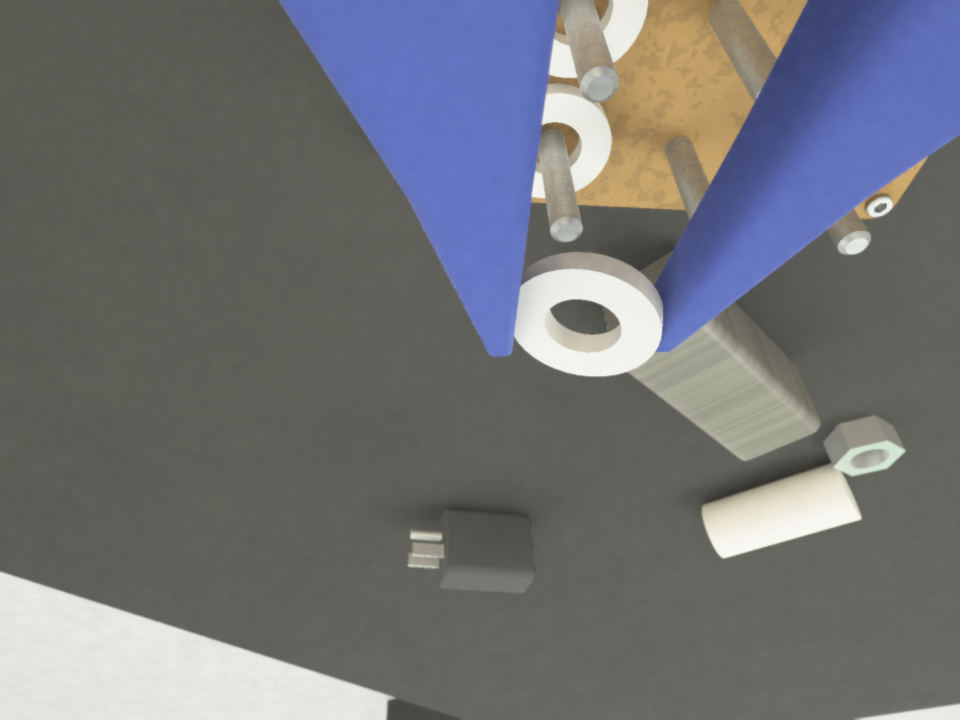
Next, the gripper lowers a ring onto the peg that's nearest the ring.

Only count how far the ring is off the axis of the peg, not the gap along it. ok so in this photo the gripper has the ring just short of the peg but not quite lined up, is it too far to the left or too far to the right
too far to the right
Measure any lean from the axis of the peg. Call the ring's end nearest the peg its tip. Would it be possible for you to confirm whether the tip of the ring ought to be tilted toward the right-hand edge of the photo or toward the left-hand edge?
It ought to be tilted toward the left-hand edge.
